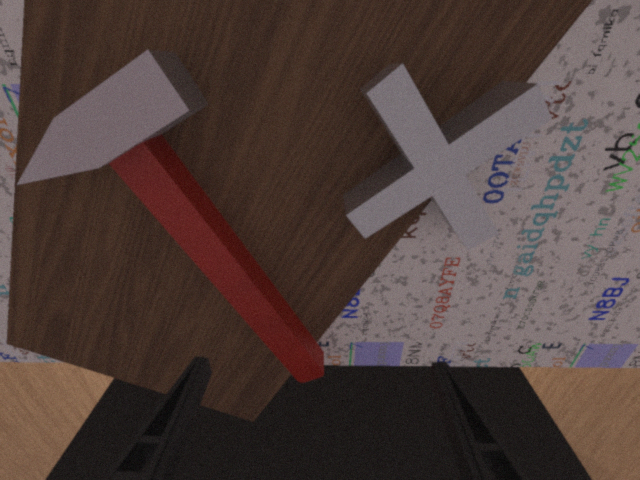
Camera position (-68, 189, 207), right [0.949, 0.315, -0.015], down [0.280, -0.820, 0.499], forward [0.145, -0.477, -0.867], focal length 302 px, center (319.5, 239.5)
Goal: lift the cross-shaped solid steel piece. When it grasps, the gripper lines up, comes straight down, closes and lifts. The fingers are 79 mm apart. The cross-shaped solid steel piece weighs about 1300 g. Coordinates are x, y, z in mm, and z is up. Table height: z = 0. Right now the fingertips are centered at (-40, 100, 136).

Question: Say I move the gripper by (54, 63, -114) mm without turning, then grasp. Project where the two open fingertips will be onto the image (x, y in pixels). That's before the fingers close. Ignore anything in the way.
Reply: (374, 161) and (503, 163)

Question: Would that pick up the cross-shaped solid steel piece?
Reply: Yes

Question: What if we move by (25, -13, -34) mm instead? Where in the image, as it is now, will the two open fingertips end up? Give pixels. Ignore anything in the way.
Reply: (281, 332) and (442, 336)

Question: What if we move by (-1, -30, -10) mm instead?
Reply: (206, 387) and (387, 391)
